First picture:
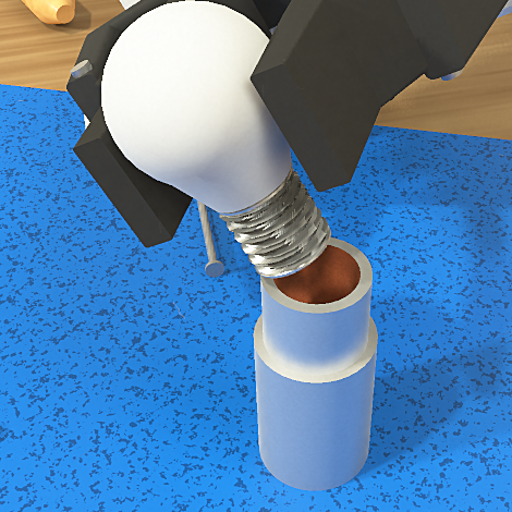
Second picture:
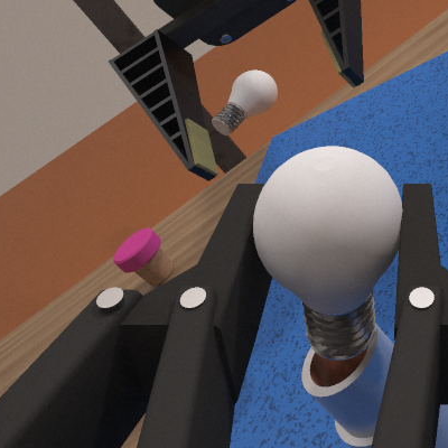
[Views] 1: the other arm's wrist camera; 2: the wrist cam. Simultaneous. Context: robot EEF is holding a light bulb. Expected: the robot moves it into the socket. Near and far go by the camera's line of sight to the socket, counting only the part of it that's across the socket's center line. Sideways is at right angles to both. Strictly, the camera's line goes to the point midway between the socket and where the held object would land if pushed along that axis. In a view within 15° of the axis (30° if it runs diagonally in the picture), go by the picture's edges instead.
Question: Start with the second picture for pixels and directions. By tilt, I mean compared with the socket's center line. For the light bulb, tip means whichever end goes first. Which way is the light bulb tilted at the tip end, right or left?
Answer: Left
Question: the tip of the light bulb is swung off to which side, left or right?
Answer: left
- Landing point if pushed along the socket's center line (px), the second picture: (354, 345)
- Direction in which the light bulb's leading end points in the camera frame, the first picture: [0.47, 0.74, 0.48]
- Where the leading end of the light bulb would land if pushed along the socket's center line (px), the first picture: (294, 272)
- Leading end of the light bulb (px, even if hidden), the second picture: (341, 331)
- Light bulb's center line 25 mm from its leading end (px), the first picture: (229, 149)
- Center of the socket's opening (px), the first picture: (316, 272)
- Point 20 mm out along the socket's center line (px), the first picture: (317, 193)
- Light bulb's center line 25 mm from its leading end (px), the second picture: (334, 259)
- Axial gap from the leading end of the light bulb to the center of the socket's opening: 5.7 mm
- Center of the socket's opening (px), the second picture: (339, 353)
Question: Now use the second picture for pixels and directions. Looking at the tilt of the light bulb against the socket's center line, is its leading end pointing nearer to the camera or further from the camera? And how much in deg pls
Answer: 21° further
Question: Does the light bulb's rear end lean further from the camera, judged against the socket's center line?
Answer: No
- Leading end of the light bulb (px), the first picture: (294, 250)
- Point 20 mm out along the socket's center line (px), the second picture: (293, 303)
